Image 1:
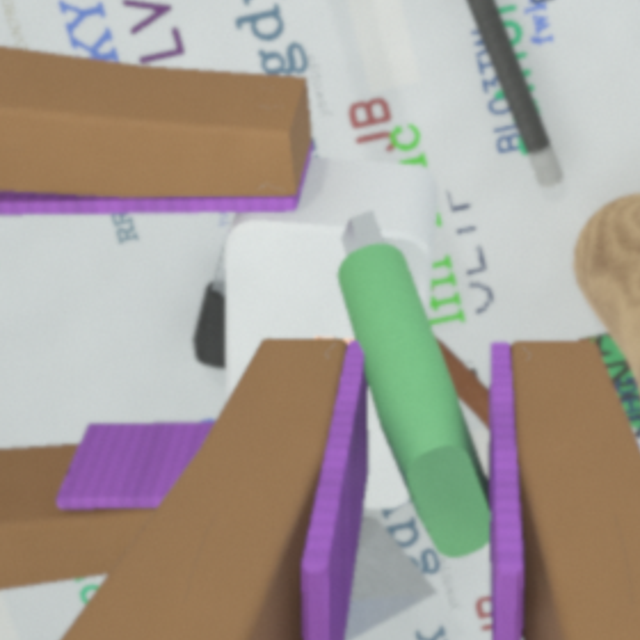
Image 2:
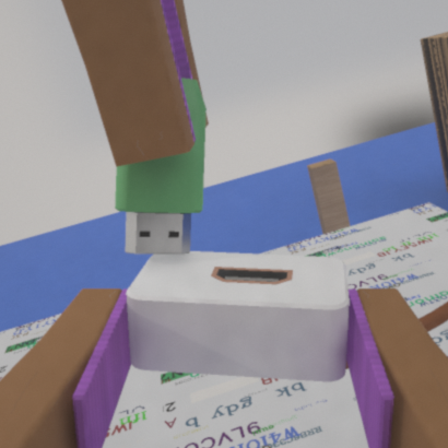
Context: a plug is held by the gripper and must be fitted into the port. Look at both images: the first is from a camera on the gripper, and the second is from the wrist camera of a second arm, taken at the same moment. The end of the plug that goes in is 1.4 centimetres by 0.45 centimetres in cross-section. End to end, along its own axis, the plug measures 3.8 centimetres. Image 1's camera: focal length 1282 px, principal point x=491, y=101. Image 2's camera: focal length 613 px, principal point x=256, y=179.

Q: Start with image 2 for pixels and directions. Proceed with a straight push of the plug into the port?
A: No. Swing the plug's back end 3.4° left and 15.7° closer to the camera, pivoting on its tip. Turn it 19.5° clockwise, as seen from its back end. Move the plug 19.7 mm right and 9.4 mm closer to the camera. Then guide it straight in.
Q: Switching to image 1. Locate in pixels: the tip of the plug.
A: x=371, y=261
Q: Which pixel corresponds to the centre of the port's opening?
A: x=322, y=390
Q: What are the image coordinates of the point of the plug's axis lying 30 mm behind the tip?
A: x=431, y=442
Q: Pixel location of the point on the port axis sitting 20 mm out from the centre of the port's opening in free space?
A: x=300, y=510
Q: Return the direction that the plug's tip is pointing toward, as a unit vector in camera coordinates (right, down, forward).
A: [-0.27, -0.47, 0.84]
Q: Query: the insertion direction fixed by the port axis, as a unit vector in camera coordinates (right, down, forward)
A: [0.00, -0.46, 0.89]
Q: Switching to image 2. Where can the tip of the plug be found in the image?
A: x=157, y=252
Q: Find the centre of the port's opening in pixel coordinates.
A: x=251, y=275
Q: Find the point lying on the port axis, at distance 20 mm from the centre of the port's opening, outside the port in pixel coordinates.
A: x=251, y=183
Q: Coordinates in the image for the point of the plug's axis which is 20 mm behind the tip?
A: x=161, y=161
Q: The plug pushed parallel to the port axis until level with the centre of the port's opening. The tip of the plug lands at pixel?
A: x=158, y=261
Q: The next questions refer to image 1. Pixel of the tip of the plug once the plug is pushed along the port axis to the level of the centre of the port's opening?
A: x=372, y=252
